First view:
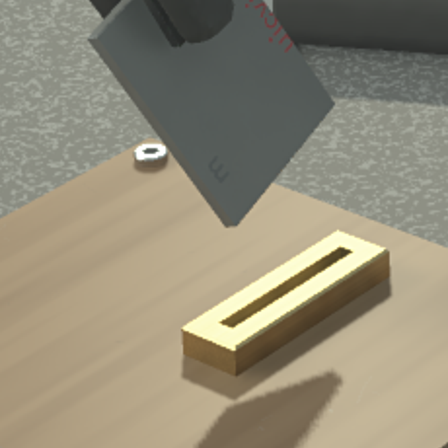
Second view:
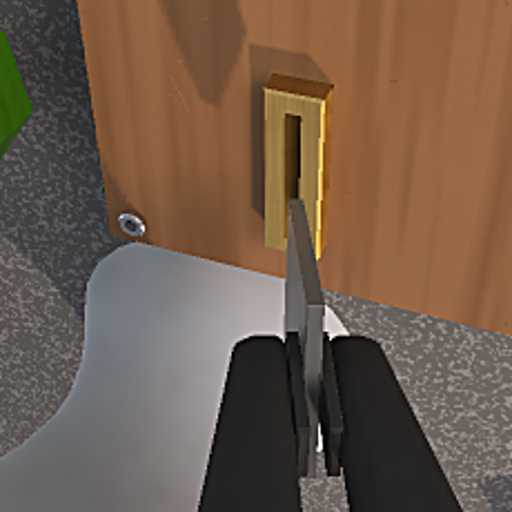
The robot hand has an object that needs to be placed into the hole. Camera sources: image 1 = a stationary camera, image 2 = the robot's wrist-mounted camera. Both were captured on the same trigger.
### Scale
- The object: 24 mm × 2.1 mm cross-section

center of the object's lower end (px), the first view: (282, 165)
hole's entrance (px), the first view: (287, 286)
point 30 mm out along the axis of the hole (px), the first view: (277, 80)
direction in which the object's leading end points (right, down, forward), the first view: [0.50, 0.75, 0.42]
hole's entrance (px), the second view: (291, 180)
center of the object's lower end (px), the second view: (292, 276)
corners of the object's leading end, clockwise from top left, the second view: (288, 198), (303, 198), (297, 348), (283, 348)
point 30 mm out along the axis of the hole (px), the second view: (218, 320)
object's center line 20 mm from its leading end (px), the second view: (303, 345)
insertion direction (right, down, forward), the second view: [0.37, -0.67, 0.65]
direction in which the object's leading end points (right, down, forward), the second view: [0.00, -0.43, 0.90]
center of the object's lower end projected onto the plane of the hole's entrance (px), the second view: (322, 215)
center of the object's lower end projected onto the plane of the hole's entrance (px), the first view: (286, 257)
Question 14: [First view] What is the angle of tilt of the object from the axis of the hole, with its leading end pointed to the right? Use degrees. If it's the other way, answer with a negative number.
29
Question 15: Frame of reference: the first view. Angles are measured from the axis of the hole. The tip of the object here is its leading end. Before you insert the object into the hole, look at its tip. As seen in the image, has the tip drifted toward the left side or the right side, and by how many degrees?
The right side, 29 degrees
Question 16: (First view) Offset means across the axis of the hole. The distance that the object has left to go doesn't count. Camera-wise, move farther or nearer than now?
Nearer
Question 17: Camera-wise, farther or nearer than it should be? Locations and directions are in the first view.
Farther
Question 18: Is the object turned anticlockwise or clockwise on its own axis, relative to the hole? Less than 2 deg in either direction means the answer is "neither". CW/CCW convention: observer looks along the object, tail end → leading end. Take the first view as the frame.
neither
